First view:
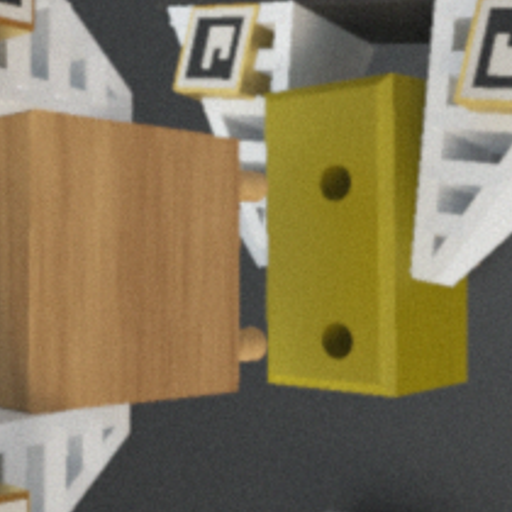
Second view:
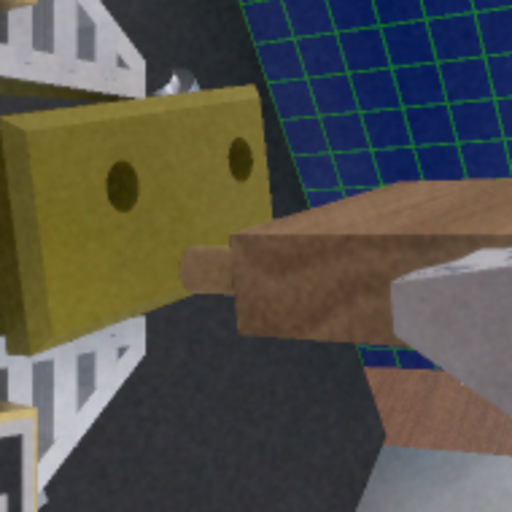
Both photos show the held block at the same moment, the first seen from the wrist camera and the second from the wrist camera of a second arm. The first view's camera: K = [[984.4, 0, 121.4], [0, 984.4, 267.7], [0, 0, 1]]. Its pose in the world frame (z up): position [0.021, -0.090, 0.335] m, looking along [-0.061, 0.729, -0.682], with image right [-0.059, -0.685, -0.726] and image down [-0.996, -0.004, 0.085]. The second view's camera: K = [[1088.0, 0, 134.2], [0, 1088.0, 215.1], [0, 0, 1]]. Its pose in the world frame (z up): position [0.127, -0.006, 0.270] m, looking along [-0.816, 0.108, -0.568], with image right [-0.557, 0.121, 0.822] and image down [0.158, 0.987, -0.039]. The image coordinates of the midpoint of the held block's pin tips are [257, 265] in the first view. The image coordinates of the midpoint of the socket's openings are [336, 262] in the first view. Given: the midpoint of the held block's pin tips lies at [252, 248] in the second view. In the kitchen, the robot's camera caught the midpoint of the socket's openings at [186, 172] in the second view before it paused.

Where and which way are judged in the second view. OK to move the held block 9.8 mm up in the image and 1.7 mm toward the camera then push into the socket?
Yes. It's already straight, so go ahead.
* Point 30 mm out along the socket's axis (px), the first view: [215, 266]
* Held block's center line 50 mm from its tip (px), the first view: [14, 261]
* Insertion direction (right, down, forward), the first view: [0.73, -0.03, 0.68]
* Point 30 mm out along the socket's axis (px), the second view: [410, 157]
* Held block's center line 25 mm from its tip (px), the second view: [445, 251]
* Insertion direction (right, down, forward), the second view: [-0.79, 0.03, 0.61]
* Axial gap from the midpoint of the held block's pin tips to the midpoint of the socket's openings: 8.3 mm
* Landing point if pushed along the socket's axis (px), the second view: [196, 249]
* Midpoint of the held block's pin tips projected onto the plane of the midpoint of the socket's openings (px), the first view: [287, 264]
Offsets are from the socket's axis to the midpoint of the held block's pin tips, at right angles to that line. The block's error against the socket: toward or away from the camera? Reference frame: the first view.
Away
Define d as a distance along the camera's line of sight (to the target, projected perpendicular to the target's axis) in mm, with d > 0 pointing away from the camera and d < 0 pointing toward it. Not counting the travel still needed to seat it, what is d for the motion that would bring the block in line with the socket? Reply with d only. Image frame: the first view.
-10.0
